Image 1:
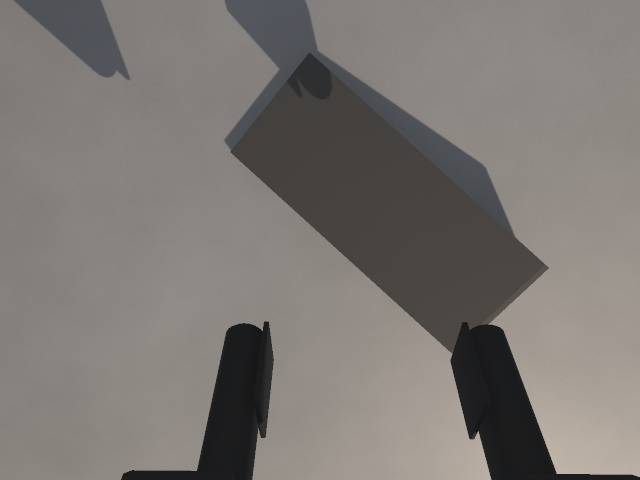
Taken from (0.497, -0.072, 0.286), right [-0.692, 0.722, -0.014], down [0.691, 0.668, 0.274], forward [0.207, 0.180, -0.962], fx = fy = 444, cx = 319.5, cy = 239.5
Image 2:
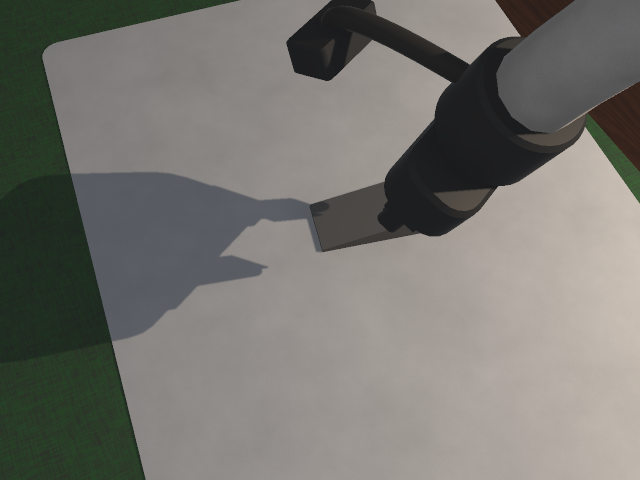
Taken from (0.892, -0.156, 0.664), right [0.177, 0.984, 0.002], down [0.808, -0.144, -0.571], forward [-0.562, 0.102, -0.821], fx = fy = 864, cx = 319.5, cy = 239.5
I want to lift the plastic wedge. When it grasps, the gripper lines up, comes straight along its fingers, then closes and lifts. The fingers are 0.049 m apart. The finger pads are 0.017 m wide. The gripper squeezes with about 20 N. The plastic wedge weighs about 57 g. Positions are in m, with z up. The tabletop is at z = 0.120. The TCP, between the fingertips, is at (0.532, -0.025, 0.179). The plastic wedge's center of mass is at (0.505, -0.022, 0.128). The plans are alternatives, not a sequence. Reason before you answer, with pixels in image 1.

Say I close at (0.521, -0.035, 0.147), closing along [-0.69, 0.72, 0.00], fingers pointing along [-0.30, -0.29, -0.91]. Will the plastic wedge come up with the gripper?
Open fingertips: (281, 250) and (431, 250)
Their height above the table: 0.027 m
Way in: clear.
Between the pads: nothing. They close 0.006 m short of it.
Answer: No.

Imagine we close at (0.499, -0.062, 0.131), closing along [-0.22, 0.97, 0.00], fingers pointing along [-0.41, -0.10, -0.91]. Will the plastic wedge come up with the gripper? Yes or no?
Open fingertips: (280, 101) and (403, 177)
Their height above the table: 0.011 m
Way in: a finger hits the plastic wedge at (407, 214).
Answer: No

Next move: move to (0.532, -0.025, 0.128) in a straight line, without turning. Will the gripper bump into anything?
Path of the gripper's tip: (363, 341) to (352, 274)
Height above the table: 0.059 m to 0.008 m
After 0.036 m, a finger hits the plastic wedge at (445, 304).
Answer: Yes.
